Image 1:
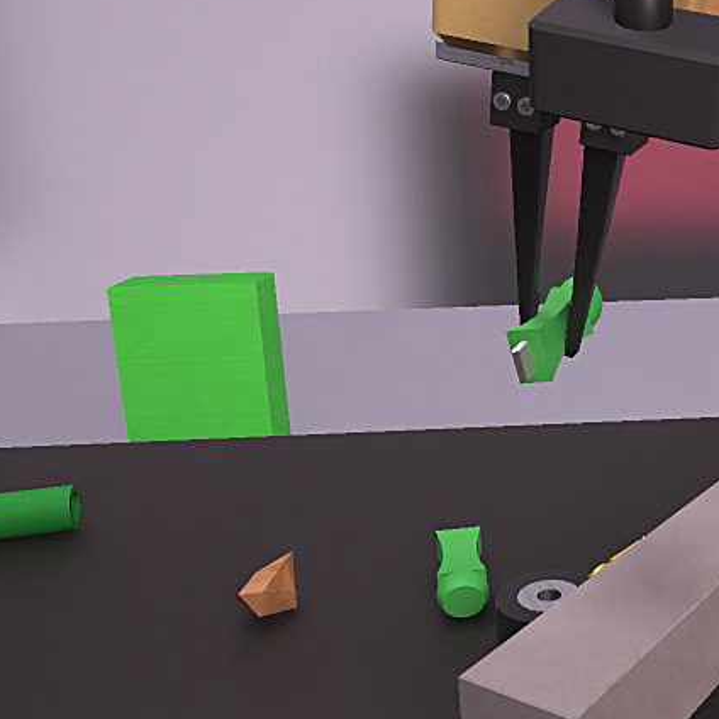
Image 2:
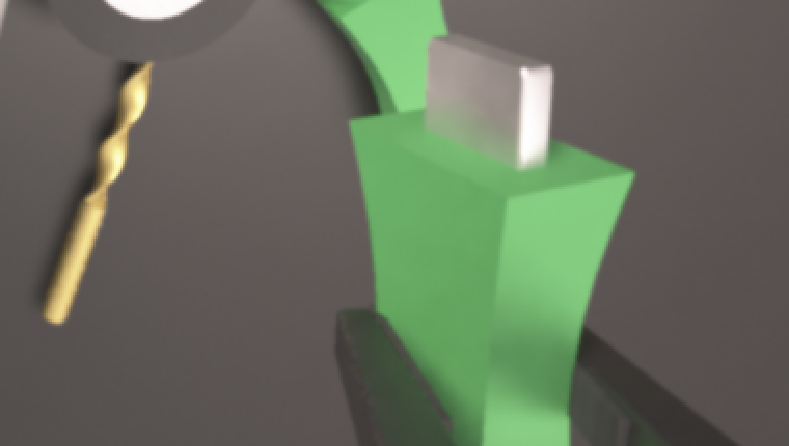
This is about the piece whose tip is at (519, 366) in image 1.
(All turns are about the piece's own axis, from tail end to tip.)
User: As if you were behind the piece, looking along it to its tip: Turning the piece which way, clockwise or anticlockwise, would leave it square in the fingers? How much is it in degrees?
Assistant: Anticlockwise, 21°
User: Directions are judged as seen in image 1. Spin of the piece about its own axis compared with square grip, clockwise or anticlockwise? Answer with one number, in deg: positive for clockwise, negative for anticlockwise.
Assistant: -21
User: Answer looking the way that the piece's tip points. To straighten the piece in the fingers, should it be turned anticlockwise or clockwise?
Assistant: Anticlockwise
